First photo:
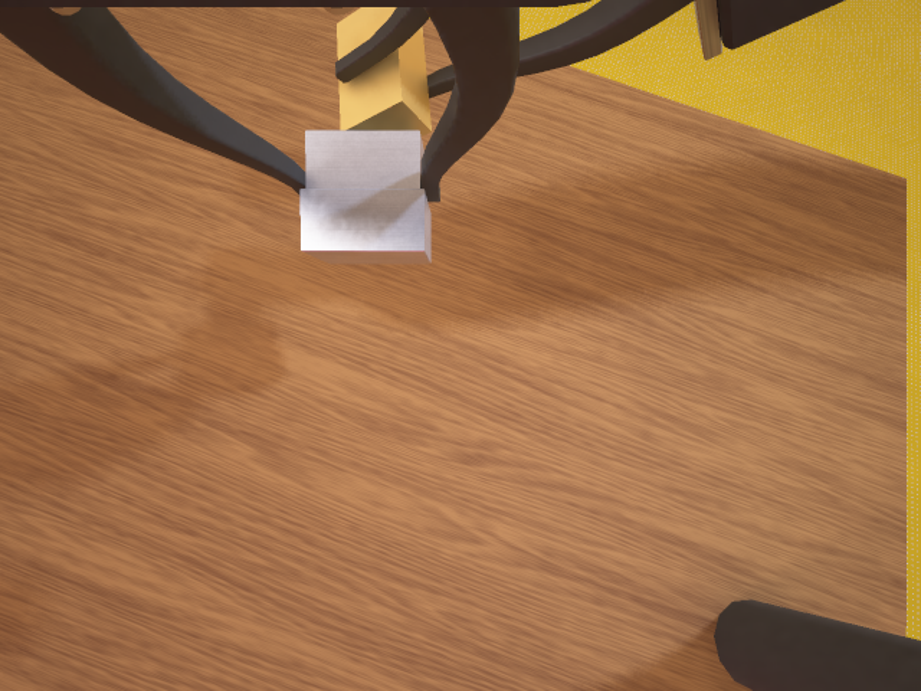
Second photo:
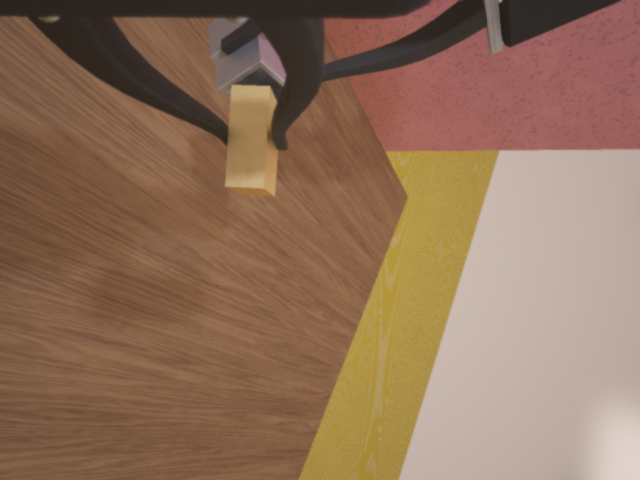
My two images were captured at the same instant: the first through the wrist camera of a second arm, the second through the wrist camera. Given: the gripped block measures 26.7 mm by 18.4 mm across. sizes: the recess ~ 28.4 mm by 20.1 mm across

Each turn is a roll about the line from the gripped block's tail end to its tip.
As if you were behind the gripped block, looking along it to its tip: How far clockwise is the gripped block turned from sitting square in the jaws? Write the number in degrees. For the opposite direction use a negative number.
-4

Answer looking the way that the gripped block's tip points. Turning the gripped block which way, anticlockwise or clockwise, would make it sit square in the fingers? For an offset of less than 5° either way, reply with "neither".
neither
